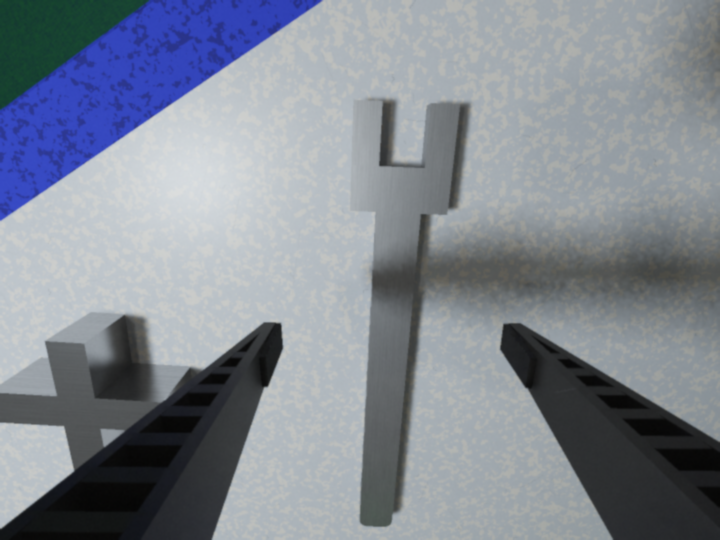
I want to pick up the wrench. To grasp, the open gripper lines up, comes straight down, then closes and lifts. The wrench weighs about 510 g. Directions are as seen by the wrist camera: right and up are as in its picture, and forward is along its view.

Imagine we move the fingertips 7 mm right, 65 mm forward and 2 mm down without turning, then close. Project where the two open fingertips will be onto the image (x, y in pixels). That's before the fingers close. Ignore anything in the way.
[321, 317] and [467, 318]

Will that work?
Yes
